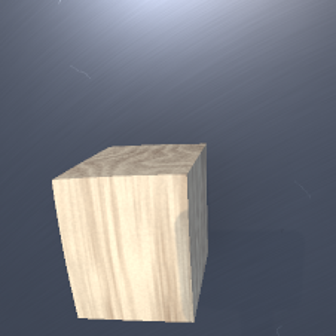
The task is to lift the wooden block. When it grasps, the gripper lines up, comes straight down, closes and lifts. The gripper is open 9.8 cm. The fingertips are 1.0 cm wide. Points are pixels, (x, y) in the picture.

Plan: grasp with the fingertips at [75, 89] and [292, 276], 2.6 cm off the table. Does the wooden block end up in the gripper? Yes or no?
No
